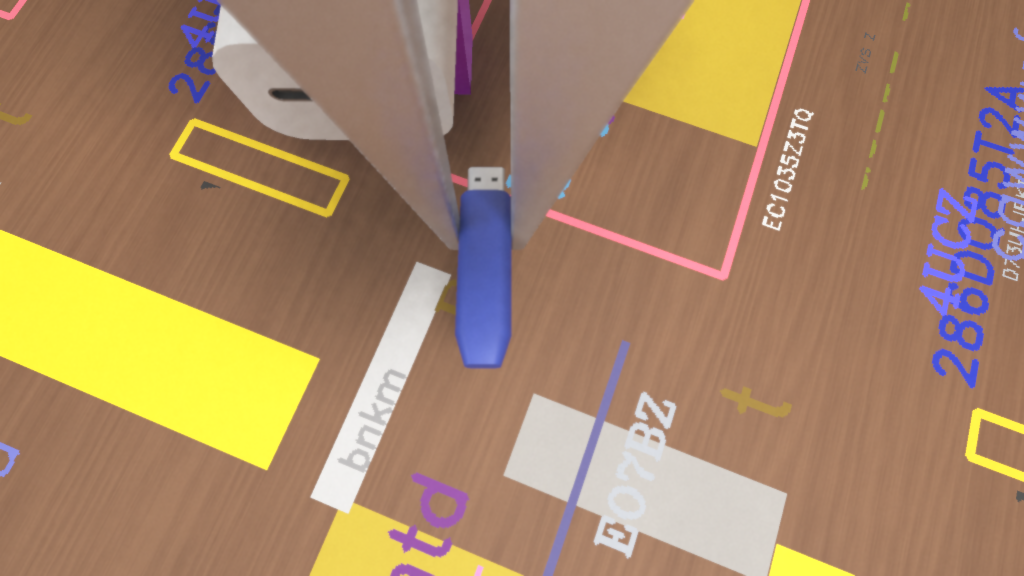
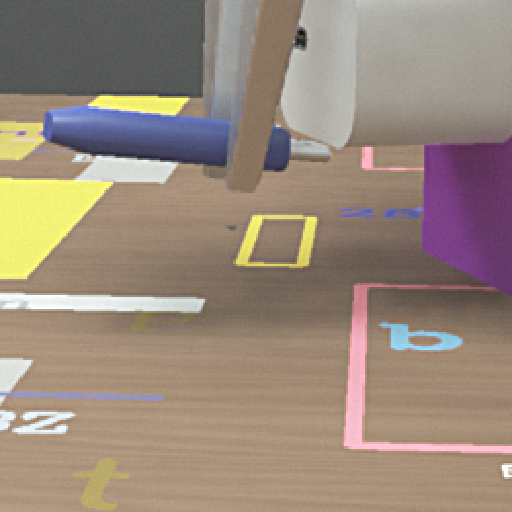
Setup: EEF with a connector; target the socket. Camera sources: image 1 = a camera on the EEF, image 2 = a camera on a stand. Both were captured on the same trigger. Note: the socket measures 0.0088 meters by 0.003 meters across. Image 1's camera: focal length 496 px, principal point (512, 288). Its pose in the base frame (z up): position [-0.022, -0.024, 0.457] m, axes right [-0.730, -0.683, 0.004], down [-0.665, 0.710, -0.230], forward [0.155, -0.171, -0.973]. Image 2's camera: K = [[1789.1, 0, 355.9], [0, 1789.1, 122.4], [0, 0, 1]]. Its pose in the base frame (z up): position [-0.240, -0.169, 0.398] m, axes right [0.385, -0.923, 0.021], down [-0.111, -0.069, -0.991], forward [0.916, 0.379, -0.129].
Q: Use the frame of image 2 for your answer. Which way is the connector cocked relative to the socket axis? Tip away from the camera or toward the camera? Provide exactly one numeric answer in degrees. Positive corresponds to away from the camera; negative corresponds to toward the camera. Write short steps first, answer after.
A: If it were straight, the connector would be seen about 71° from end-on
It's seen about 70° from end-on
Its back end leans 71 - 70 = 1° toward the camera, so its tip points away from the camera
Final answer: +1

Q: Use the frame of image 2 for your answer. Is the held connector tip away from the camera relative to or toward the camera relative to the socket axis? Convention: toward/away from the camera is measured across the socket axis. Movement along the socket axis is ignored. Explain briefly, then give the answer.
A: Image 2: tip at (321, 152), socket at (298, 37)
Image 1: tip at (486, 169), socket at (295, 94)
Let g be the gap along the axis, d the offset away from image 2's camera, and s the offset downward in image 2
s ≈ 19.3 mm
In image 2 it looks -3.5 mm out along the axis: 0.95 g + 0.31 d - 0.01 s = -3.5
In image 1 it looks 39.7 mm across the axis (right is positive): -0.84 d + 0.55 s = 39.7
Solving: g = 7.8 mm, d = -34.6 mm
Final answer: Toward

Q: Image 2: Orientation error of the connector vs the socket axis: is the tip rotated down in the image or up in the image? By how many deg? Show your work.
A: Tip at (321, 152)
30 mm back along its center line: (137, 134)
If it were straight, that would be at (135, 158)
The difference has a component of 23.5 px up in the image
At about 6.57 px/mm, that's 23.5 / 6.57 = 3.6 mm
Its back end leans asin(3.6 / 30) = 7° that way, so its tip points down in the image
Final answer: Down, 7 degrees

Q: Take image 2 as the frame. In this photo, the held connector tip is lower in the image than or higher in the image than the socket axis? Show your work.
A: Tip at (321, 152), socket at (298, 37)
Gap along the axis ≈ 8.0 mm
Pushed straight in, it lands at (369, 150)
Its miss has a component of 114.3 px down in the image
Scale that way ≈ 5.93 px/mm
Offset = 114.3 / 5.93 = 19.3 mm
Final answer: Lower
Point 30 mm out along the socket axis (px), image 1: (277, 240)
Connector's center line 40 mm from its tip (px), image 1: (483, 346)
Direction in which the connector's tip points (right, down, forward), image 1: [0.00, -0.94, 0.35]
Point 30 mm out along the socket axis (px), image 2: (133, 38)
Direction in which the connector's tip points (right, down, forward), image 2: [0.93, 0.09, 0.36]
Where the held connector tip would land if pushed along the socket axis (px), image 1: (487, 136)
